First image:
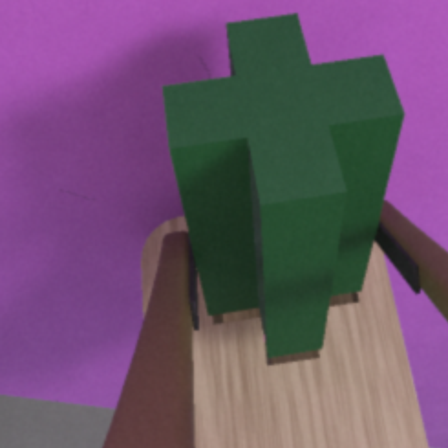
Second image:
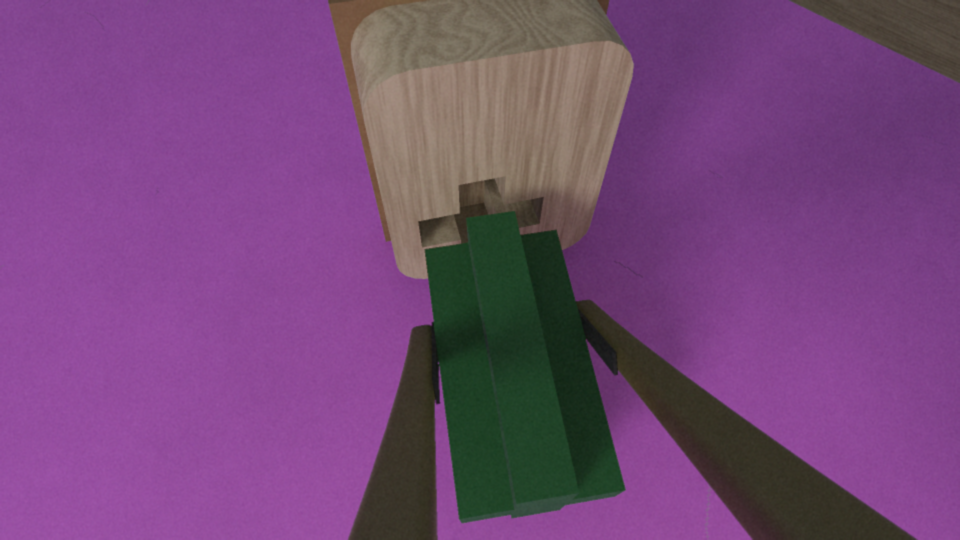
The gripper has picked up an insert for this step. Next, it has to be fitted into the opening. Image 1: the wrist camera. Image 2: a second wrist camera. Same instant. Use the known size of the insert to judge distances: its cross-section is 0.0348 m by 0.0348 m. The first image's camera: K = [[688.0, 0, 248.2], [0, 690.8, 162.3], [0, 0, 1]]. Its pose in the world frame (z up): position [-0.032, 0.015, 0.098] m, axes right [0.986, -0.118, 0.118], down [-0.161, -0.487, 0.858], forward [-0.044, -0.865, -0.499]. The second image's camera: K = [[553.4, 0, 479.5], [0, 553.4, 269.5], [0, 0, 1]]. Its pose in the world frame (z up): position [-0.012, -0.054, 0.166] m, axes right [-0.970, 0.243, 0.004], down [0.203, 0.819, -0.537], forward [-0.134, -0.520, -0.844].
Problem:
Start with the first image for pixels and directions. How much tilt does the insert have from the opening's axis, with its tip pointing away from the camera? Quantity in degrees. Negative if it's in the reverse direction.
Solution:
-3
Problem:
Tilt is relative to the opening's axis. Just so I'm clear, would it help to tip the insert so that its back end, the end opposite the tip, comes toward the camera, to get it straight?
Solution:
Yes
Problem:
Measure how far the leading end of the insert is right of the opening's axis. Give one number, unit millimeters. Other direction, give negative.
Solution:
+0.1
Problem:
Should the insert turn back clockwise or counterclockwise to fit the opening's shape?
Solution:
clockwise
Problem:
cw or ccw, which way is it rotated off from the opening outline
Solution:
ccw
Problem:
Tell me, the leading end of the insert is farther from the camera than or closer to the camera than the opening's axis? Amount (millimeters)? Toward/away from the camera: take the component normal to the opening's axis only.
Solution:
1.5 mm closer
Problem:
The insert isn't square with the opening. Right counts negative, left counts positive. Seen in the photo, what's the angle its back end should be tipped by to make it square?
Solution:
5°
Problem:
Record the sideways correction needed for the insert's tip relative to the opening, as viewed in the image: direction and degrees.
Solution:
Right, 5°
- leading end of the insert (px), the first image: [280, 279]
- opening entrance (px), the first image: [282, 288]
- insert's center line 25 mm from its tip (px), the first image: [280, 226]
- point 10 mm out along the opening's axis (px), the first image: [279, 274]
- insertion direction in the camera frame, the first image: [0.12, 0.49, 0.87]
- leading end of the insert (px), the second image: [491, 250]
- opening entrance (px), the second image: [481, 222]
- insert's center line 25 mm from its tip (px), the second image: [507, 336]
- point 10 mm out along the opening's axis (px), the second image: [490, 251]
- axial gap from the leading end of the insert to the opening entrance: 10.9 mm
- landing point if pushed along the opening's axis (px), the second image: [481, 219]
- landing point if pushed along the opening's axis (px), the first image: [284, 294]
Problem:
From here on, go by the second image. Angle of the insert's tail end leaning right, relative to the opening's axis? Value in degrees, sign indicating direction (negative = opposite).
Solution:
-6
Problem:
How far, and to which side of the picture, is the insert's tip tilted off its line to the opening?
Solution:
6° to the right
